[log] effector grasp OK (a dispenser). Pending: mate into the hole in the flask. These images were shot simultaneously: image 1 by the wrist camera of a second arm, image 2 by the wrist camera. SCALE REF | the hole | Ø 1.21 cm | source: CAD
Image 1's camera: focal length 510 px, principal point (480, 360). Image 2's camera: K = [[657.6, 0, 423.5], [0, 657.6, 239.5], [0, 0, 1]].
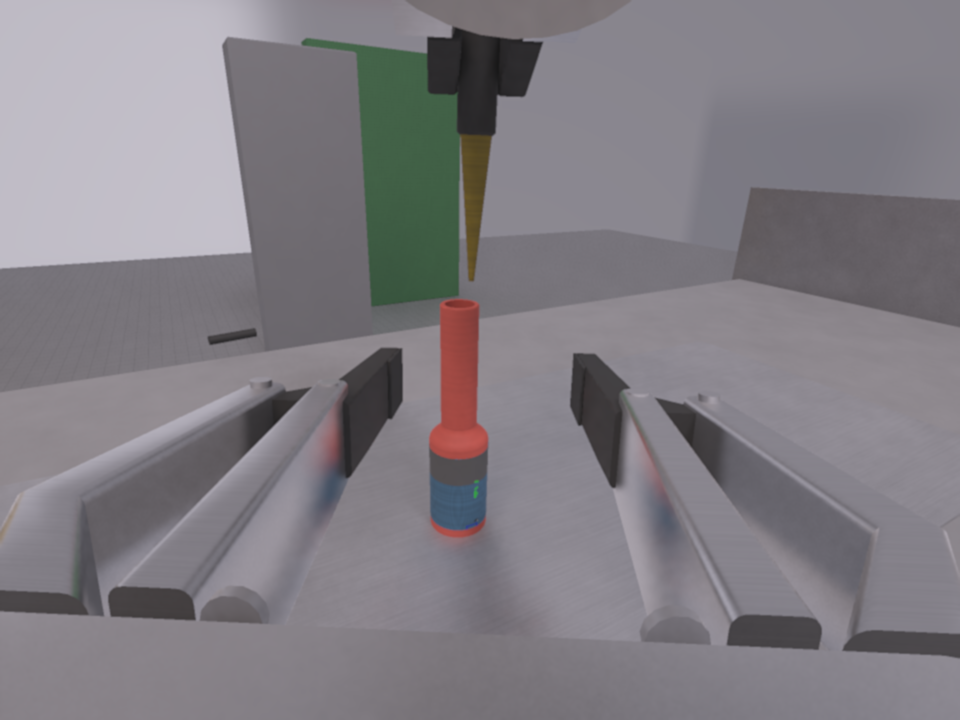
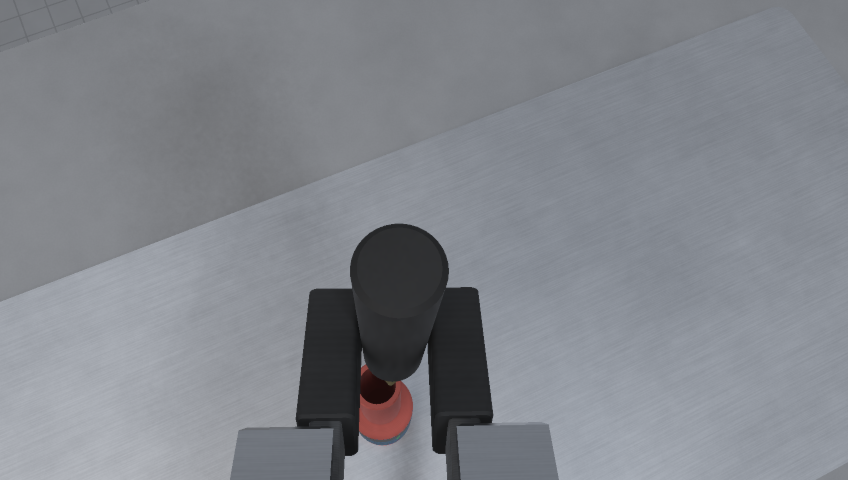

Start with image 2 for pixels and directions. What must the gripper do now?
Move the dispenser 4.4 mm left. Then push it straight in.
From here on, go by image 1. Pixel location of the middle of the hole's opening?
(459, 303)
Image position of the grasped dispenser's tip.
(471, 280)
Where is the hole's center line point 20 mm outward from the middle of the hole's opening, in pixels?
(460, 253)
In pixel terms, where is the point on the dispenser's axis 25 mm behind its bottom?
(473, 214)
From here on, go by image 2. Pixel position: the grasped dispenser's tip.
(390, 381)
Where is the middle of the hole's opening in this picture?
(377, 385)
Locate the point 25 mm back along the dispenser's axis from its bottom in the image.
(391, 369)
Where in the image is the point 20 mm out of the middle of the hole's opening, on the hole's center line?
(375, 375)
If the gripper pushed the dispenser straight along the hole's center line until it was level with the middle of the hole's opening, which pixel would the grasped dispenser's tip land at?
(391, 385)
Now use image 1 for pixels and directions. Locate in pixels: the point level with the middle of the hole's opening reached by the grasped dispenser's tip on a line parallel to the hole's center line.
(470, 304)
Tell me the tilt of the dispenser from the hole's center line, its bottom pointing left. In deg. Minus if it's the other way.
1
